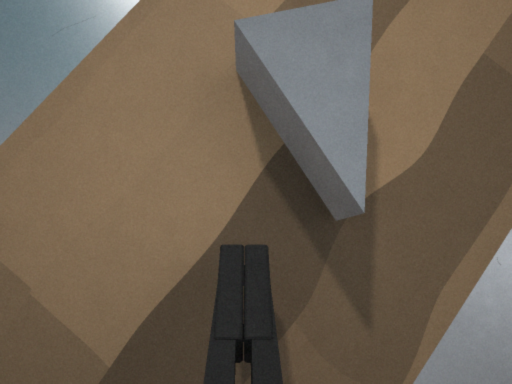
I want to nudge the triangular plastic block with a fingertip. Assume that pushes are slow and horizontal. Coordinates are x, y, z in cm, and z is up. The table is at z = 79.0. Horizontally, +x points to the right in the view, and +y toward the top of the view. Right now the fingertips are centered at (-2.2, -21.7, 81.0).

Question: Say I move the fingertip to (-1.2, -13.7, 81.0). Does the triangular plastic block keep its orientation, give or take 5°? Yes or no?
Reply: No

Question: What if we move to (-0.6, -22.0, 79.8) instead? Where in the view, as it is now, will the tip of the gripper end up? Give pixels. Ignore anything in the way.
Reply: (280, 263)

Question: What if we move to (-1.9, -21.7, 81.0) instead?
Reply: (252, 258)

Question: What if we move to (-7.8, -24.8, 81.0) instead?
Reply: (99, 340)
